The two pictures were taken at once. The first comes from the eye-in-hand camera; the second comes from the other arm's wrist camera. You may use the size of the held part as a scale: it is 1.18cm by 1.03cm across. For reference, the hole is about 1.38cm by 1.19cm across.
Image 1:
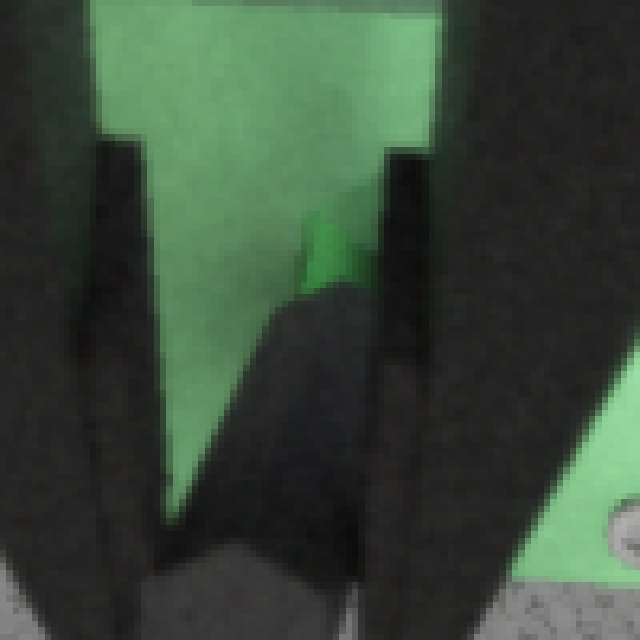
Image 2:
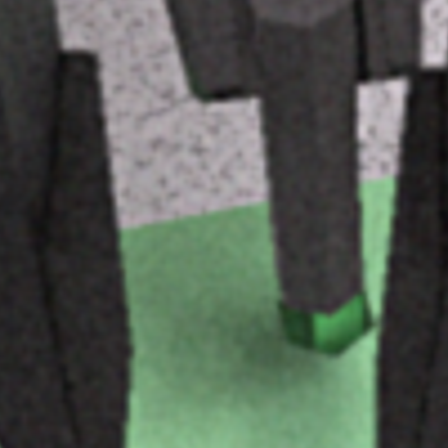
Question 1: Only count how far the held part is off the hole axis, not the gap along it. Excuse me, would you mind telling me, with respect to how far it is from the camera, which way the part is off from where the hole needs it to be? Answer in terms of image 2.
Too near the camera
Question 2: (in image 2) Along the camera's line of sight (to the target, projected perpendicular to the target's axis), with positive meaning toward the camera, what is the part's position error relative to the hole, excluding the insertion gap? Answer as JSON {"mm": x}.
{"mm": 3}
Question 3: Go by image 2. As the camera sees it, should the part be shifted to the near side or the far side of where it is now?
the far side
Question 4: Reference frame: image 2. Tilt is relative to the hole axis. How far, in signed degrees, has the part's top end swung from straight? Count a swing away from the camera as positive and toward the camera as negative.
+2°
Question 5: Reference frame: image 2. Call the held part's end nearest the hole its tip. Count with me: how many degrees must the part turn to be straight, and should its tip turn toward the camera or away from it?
2 degrees, away from the camera.
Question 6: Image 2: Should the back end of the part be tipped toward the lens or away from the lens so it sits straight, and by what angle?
Toward the lens, 2°
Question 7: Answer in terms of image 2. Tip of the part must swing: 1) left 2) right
1
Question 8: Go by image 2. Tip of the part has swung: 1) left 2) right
2
